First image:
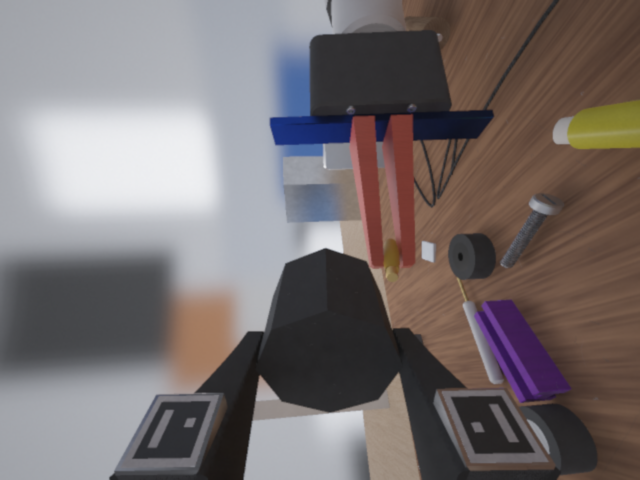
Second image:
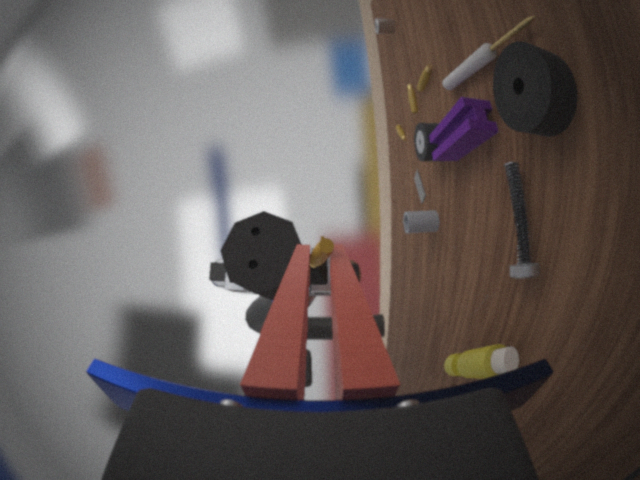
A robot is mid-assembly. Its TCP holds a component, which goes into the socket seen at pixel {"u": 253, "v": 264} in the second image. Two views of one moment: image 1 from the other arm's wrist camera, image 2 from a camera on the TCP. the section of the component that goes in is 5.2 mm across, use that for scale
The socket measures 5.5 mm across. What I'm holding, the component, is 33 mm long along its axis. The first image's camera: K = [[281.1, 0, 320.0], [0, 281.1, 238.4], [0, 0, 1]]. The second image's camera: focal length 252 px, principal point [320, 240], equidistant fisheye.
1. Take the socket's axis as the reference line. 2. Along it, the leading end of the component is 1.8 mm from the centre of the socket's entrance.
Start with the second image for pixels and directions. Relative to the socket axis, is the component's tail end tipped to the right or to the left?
right
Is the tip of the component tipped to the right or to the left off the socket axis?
left
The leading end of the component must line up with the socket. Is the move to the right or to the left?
left
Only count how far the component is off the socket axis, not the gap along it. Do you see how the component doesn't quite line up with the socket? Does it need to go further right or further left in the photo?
It needs to go further left.
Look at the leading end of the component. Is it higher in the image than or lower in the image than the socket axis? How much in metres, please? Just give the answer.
0.0008 m higher
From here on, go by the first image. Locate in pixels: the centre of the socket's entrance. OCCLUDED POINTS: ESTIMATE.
[318, 280]
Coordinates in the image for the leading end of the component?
[392, 277]
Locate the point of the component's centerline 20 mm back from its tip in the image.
[391, 255]
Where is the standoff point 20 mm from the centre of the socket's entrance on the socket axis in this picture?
[318, 257]
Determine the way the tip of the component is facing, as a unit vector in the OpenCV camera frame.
[-0.19, 0.45, -0.87]
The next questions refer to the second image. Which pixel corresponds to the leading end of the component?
[313, 262]
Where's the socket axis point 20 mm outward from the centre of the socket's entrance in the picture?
[242, 255]
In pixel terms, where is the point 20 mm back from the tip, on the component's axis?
[320, 253]
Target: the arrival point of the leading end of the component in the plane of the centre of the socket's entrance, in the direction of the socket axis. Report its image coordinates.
[313, 263]
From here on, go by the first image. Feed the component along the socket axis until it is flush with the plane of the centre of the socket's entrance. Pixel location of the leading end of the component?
[393, 279]
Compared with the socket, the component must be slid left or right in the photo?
Left
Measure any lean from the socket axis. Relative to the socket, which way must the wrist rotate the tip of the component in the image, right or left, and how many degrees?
Right, 11 degrees
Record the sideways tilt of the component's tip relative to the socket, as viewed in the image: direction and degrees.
Left, 11°
